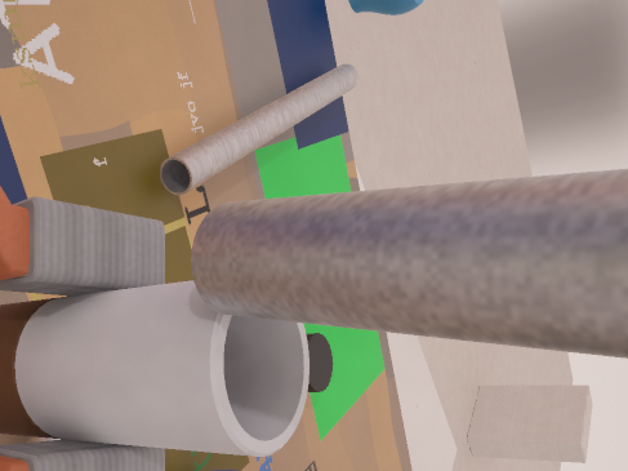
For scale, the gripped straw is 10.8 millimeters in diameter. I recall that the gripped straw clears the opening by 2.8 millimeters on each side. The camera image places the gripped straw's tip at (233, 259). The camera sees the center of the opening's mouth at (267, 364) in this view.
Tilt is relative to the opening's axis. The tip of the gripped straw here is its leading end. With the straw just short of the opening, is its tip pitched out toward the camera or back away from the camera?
Back away from the camera
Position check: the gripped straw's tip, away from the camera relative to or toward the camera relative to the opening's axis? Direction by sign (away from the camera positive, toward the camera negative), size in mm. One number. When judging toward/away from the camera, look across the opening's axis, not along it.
-7.3
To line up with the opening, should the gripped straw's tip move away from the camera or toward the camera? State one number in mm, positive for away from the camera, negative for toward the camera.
7.3
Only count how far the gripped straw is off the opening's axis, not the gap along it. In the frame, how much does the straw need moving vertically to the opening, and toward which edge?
10.9 mm, toward the bottom edge
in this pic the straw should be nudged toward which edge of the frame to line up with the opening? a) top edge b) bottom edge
b
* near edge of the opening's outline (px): (223, 372)
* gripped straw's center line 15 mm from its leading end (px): (367, 260)
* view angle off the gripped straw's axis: 44°
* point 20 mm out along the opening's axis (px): (465, 360)
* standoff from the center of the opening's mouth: 1.5 mm
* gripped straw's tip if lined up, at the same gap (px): (279, 364)
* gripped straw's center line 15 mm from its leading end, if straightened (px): (386, 236)
